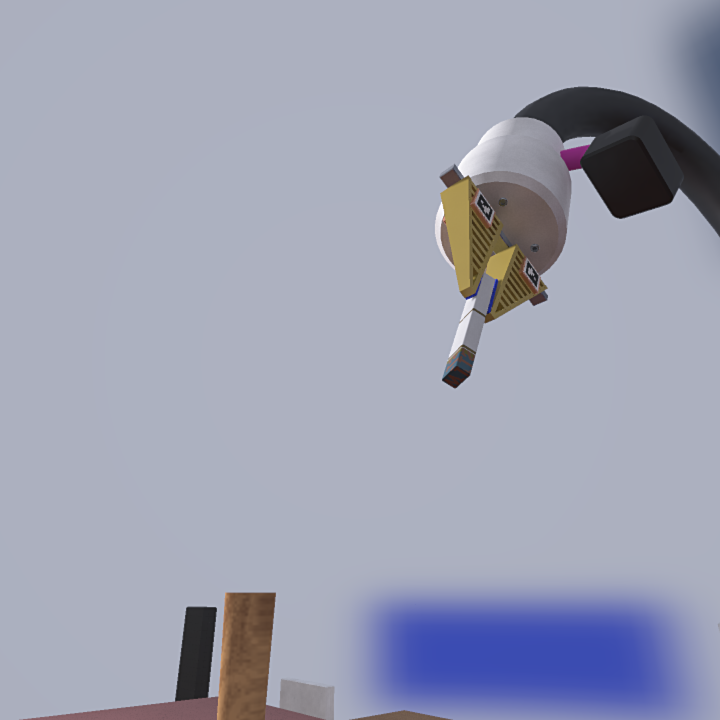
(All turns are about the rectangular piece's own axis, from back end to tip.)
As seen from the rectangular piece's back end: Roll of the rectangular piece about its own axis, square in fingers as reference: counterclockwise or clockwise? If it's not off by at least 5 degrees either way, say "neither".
Clockwise
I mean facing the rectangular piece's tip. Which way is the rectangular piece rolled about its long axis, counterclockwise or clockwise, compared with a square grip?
Counterclockwise
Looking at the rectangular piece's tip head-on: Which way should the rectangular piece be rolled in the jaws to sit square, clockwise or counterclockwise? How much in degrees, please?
21 degrees clockwise
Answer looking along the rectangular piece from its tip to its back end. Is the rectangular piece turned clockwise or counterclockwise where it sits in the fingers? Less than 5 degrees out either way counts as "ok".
Counterclockwise
